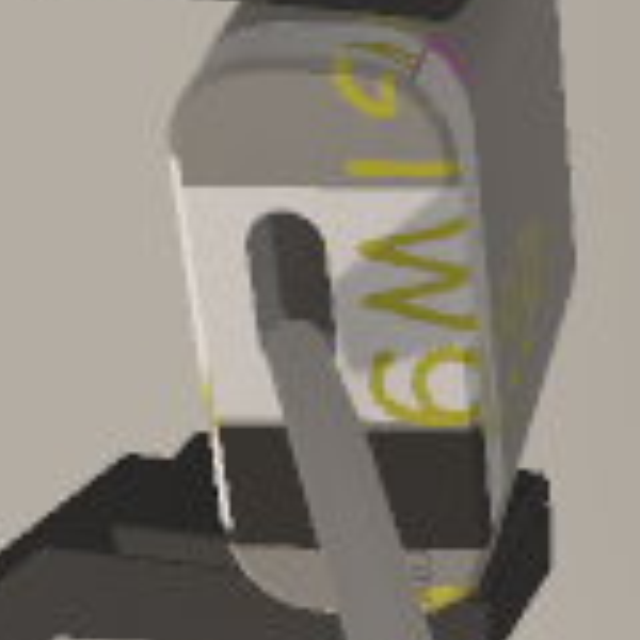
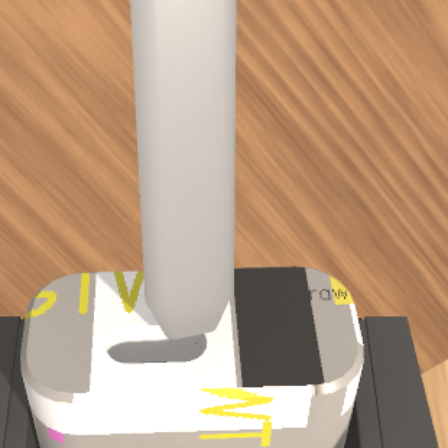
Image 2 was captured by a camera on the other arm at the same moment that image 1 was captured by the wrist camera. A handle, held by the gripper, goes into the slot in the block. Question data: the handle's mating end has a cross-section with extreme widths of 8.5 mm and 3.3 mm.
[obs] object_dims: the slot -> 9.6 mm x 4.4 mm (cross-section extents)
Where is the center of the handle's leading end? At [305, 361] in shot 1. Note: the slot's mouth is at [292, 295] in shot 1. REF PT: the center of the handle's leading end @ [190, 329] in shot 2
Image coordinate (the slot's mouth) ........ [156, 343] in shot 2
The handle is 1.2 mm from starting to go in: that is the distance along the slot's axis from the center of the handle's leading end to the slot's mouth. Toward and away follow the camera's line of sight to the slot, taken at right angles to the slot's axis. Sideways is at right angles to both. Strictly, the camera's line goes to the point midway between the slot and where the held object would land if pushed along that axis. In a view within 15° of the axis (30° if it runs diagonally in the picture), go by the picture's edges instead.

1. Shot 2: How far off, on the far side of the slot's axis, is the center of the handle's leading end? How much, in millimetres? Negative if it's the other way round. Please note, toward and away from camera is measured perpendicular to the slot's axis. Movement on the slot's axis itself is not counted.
+0.5
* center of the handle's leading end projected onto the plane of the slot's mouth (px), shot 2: [190, 337]
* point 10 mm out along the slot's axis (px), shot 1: [256, 370]

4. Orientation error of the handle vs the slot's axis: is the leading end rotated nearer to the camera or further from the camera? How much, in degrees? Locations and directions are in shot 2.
17° nearer

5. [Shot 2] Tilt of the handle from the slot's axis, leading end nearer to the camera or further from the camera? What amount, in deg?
17° nearer

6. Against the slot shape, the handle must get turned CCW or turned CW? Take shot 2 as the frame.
CW
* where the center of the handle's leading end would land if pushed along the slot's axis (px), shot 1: [309, 352]
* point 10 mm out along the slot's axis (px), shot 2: [152, 274]
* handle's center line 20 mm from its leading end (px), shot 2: [186, 133]

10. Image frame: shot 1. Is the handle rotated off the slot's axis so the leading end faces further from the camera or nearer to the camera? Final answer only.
further
